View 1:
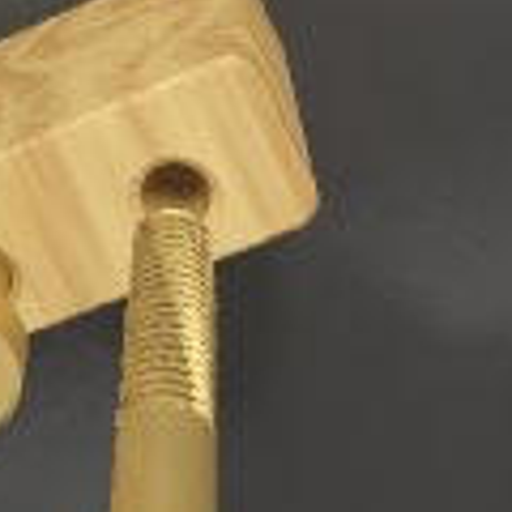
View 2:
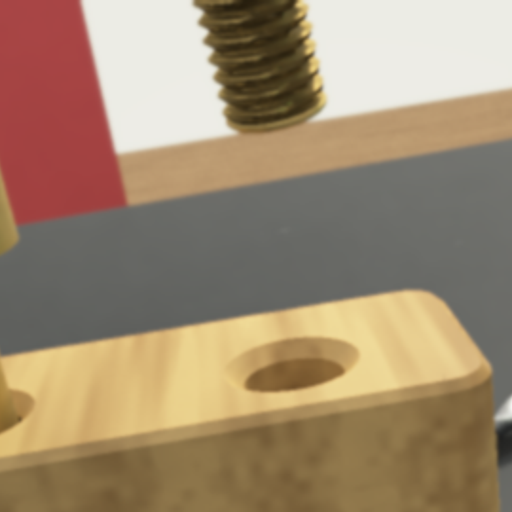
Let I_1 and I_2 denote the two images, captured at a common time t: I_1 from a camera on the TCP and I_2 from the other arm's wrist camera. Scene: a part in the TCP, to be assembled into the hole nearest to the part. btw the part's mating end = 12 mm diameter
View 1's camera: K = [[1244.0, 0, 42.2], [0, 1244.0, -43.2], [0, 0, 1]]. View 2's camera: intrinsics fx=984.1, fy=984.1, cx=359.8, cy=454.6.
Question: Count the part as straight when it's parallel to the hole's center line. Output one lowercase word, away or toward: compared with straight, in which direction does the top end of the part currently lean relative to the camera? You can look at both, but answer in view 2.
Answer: toward

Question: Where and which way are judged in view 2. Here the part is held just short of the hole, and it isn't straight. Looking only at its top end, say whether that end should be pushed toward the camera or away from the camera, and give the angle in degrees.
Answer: Away from the camera, 9.8°

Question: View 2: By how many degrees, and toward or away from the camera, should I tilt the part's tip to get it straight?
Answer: 9.8 degrees, toward the camera.

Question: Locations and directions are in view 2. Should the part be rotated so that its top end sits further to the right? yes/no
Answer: yes

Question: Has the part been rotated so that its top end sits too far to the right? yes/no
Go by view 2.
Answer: no

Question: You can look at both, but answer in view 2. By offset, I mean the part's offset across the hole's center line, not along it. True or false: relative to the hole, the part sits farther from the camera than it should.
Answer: True

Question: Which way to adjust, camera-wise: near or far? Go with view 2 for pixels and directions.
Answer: Near.

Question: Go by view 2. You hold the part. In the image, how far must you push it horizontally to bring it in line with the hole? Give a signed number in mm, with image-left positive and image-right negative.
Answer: +2.7 mm
